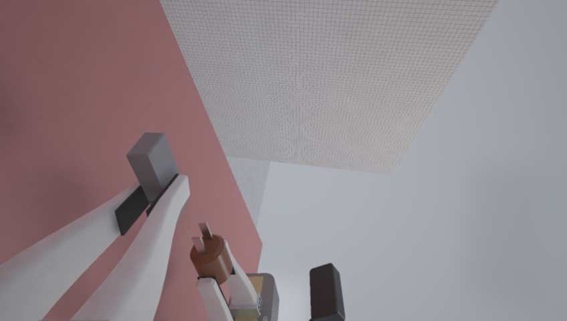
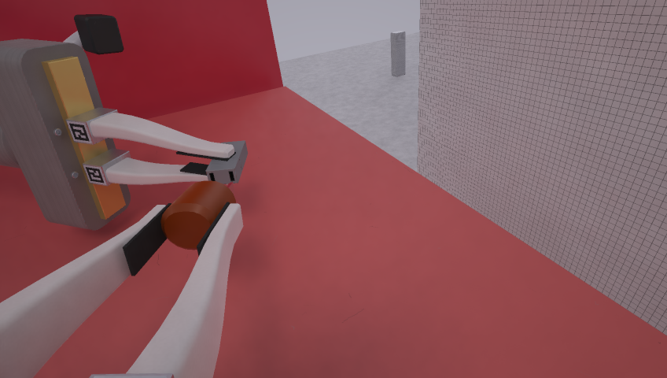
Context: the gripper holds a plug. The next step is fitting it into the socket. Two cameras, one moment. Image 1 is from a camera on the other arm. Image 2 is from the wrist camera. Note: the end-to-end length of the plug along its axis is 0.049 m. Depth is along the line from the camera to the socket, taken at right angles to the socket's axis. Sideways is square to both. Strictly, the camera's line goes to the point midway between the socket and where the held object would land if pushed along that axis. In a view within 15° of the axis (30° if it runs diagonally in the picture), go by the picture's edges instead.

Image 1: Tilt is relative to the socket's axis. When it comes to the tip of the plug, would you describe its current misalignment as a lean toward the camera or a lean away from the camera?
Away
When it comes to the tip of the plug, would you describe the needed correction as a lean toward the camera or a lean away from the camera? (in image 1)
Toward
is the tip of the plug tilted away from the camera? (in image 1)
yes
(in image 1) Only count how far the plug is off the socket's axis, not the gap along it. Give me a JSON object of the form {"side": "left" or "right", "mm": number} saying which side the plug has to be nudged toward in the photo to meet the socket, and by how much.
{"side": "left", "mm": 9.9}
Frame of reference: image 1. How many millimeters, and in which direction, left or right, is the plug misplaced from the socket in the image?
9.9 mm, right
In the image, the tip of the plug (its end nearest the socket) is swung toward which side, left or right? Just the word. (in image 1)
left
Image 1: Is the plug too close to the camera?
No.
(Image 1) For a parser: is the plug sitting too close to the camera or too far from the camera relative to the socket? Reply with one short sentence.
It is too far from the camera.
